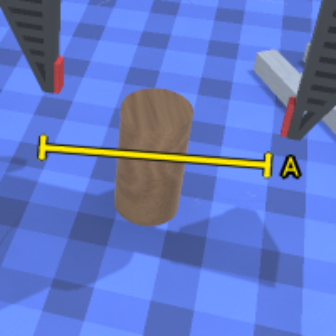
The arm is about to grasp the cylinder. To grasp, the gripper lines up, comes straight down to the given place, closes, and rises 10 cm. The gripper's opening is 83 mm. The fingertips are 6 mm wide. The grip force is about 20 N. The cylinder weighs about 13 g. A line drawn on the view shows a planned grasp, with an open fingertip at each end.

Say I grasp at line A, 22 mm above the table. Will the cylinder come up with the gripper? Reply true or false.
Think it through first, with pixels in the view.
Open fingertips: [42, 147] and [267, 165]
Way in: clear.
The fingers overlap it by 24 mm from their tips.
Width at the pads: 24 mm
Once gripped, the pads press on it head-on.
Weight: about 13 g
Center of mass: [151, 158], 2 mm horizontally from the middle of where it's gripped
The pads can hold that.
Answer: true
